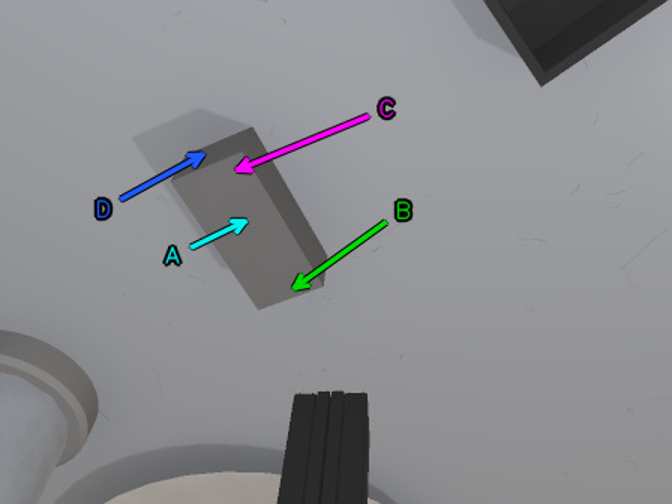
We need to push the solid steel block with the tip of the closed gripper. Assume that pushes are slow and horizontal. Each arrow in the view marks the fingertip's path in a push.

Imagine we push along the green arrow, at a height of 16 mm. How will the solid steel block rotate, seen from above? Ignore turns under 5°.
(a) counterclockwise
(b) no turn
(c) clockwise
c
